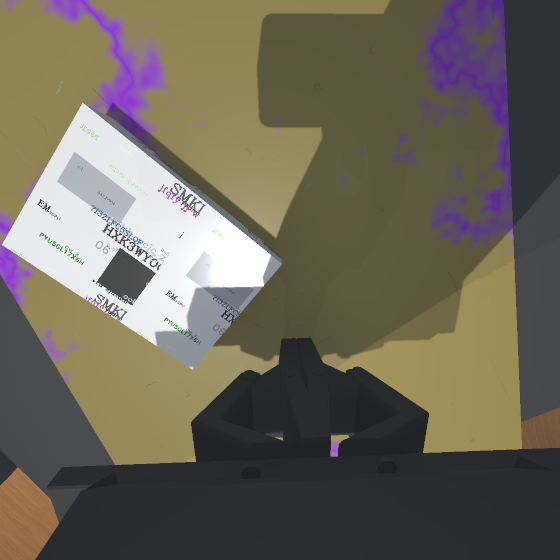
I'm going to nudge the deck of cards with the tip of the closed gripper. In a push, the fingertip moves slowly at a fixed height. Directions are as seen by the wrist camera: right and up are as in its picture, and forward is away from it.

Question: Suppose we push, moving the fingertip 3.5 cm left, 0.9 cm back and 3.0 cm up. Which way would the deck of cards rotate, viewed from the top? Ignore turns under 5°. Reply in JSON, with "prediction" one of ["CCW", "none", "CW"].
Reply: {"prediction": "none"}

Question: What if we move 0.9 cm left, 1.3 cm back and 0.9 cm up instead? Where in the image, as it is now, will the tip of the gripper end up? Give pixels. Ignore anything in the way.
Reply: (279, 347)

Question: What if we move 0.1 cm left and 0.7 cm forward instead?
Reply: (294, 354)

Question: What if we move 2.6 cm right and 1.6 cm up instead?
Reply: (348, 326)

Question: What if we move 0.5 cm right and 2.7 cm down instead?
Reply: (306, 414)
